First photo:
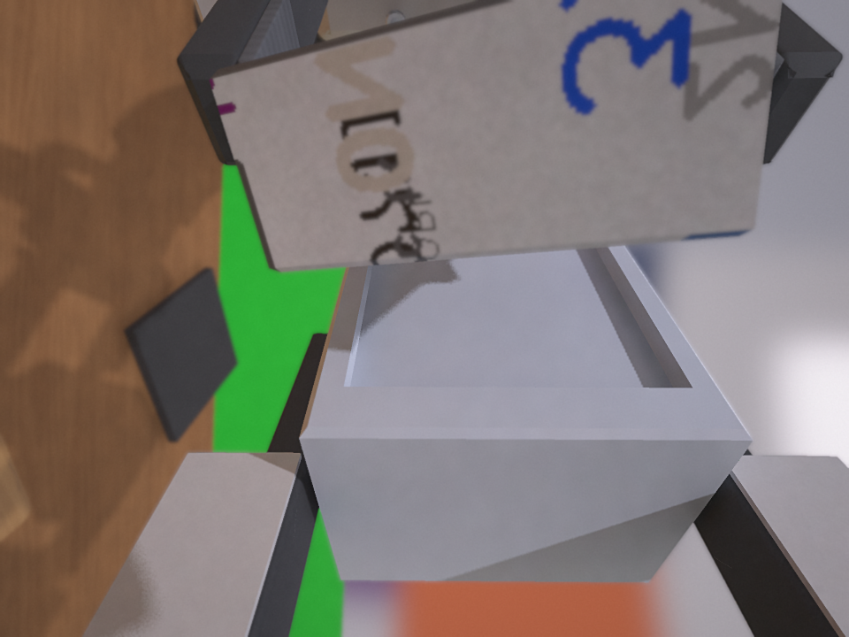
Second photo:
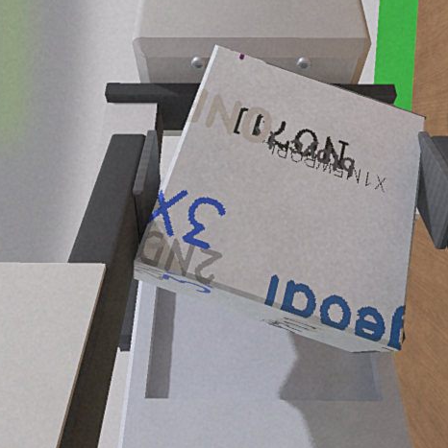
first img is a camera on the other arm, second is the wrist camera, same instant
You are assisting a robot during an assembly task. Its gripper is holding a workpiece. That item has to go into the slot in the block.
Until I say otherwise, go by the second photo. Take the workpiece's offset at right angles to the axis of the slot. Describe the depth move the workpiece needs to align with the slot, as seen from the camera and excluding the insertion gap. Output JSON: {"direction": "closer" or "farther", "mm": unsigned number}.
{"direction": "closer", "mm": 8.9}
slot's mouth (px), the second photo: [258, 285]
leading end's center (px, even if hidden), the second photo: [271, 210]
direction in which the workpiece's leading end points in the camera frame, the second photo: [-0.15, 0.44, 0.89]
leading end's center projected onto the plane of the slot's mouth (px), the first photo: [491, 317]
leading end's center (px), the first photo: [503, 209]
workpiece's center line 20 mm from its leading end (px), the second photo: [298, 179]
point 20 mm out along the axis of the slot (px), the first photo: [510, 179]
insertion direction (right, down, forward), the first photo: [0.00, 0.78, 0.63]
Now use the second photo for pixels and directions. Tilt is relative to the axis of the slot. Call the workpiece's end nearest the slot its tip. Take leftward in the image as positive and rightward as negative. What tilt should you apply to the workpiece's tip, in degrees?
-12°
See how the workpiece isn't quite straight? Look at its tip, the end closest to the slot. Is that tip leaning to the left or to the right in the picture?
Left
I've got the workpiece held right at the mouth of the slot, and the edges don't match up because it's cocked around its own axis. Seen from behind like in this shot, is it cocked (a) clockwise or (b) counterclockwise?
a
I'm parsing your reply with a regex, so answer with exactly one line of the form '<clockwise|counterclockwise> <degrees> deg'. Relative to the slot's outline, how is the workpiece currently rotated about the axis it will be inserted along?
clockwise 15 deg
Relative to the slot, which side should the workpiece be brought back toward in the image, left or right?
Left
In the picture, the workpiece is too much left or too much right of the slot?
Too much right
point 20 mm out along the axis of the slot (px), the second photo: [263, 244]
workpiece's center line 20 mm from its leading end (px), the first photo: [487, 43]
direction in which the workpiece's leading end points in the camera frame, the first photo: [0.16, 0.91, 0.39]
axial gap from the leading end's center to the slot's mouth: 19.1 mm
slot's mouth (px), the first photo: [497, 287]
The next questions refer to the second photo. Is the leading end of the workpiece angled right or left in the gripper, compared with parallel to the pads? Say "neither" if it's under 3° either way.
left
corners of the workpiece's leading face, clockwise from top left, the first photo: [280, 272], [406, 198], [655, 166], [739, 236]
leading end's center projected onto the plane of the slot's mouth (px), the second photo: [265, 251]
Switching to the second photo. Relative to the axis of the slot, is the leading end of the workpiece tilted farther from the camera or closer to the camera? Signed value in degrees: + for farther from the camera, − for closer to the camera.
+14
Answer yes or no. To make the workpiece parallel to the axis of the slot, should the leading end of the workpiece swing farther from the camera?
no
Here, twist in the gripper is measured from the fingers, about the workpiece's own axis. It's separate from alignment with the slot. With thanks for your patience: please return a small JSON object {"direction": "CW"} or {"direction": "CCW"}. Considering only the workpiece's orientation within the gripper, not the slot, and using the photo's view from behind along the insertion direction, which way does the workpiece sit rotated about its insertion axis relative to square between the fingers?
{"direction": "CW"}
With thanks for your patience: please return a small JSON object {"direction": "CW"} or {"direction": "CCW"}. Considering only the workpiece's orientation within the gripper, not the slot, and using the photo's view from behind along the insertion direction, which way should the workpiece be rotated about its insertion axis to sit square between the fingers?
{"direction": "CCW"}
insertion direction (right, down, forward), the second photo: [0.01, 0.67, 0.74]
